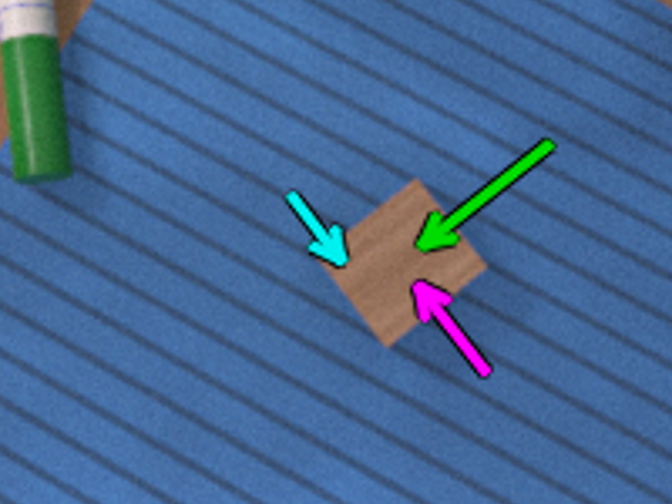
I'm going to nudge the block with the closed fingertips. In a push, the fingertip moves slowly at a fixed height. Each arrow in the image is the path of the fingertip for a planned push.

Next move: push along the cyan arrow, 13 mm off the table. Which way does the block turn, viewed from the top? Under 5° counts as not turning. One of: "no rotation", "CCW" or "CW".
CCW
